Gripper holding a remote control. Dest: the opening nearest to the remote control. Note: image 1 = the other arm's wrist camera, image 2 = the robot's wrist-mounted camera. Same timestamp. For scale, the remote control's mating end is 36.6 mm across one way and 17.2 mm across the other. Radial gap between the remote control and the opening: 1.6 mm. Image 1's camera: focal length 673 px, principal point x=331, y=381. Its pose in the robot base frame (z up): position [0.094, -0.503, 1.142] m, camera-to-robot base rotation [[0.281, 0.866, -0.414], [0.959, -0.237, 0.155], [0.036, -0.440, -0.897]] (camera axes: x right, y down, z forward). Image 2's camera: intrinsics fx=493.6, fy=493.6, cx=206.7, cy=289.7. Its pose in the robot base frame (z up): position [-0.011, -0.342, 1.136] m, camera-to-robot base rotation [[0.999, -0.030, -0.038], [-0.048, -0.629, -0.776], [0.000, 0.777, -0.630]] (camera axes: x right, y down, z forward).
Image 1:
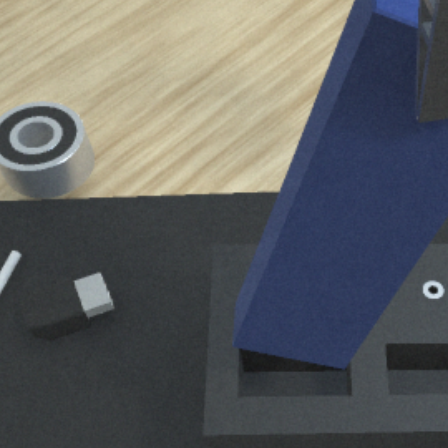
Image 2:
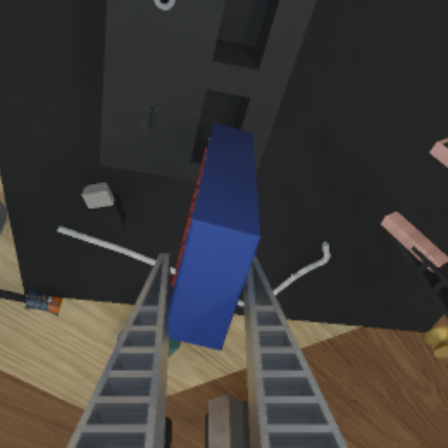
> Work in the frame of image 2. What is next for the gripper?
Swing the remote control's back end 3° right and 20° away from the camera, pivoting on its tip. Twist it 2° counterclockwise, as seen from its back end. Move the remote control 1.6 mm toward the camera. Then guide it straight in.

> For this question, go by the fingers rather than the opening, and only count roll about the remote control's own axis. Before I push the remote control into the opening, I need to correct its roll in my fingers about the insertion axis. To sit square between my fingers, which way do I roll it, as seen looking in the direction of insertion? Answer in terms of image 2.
Counterclockwise

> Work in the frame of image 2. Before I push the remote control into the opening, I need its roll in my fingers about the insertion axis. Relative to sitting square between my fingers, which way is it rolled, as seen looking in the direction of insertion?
Clockwise
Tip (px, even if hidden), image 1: x=289, y=337
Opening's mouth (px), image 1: x=294, y=370
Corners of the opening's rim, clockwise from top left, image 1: x=239, y=345, x=349, y=344, x=352, y=395, x=237, y=397
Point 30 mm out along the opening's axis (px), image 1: x=293, y=326
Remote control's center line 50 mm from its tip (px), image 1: x=348, y=226
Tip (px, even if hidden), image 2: x=222, y=168
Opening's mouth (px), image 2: x=218, y=132
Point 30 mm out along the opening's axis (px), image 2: x=219, y=171
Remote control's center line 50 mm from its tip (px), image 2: x=217, y=209
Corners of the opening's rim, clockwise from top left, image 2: x=206, y=89, x=250, y=98, x=229, y=169, x=190, y=162
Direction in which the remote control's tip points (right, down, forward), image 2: [0.06, -0.51, 0.86]
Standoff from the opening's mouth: 25.6 mm
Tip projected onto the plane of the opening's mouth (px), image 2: x=221, y=134
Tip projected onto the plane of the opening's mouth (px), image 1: x=291, y=373

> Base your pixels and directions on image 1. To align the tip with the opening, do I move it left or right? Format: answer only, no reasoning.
Right
